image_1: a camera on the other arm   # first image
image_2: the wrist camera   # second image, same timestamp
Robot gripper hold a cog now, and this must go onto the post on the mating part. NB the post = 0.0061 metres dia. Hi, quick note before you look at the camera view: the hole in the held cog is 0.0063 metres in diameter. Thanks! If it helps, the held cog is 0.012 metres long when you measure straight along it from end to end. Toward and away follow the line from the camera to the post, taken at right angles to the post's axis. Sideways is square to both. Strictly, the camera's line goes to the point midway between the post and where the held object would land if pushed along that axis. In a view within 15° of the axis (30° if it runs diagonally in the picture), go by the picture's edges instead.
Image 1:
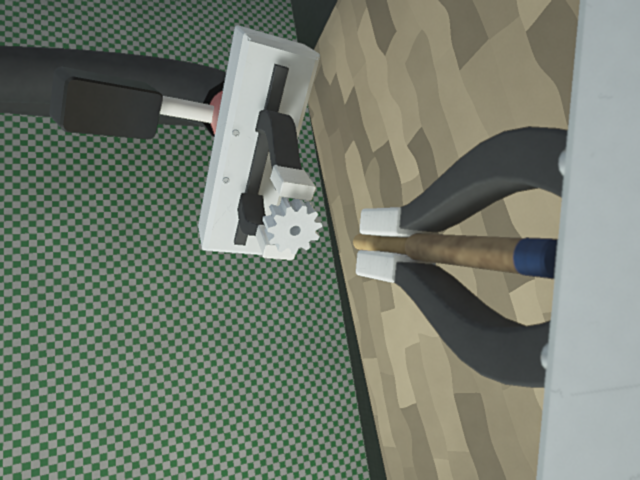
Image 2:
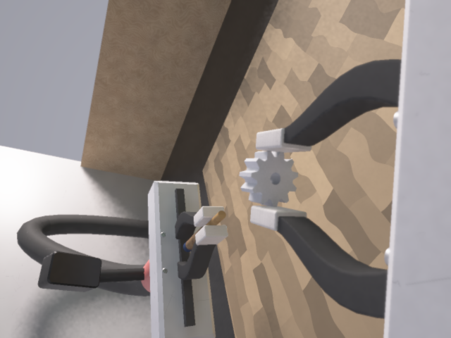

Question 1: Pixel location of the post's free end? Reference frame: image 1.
(359, 241)
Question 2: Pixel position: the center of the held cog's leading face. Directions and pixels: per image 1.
(295, 230)
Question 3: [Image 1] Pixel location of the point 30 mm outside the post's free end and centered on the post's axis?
(325, 238)
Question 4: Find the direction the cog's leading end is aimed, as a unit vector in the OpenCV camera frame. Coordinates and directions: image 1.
[0.31, 0.52, -0.80]
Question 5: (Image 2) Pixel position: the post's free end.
(222, 214)
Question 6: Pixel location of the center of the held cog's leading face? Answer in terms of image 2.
(262, 177)
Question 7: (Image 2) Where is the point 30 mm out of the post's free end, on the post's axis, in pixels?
(239, 197)
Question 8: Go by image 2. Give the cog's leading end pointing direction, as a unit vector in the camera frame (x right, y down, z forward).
[-0.44, -0.01, 0.90]
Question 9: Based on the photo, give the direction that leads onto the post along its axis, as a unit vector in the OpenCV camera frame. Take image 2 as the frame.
[-0.38, 0.48, 0.79]
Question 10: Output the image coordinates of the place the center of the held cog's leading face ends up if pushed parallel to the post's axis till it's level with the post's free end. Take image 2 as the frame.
(220, 217)
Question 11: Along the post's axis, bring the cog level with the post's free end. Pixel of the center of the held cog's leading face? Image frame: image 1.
(356, 234)
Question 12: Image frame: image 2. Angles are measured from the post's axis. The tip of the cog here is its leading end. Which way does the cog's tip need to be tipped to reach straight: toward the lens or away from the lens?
Toward the lens, by 17.9°.
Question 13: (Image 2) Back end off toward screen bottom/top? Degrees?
Toward screen bottom, 23.6°
